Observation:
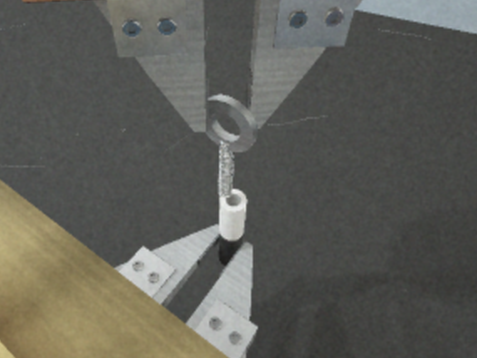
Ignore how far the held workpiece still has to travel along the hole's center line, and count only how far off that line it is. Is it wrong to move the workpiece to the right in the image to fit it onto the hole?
No
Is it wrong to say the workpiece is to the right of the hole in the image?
Yes
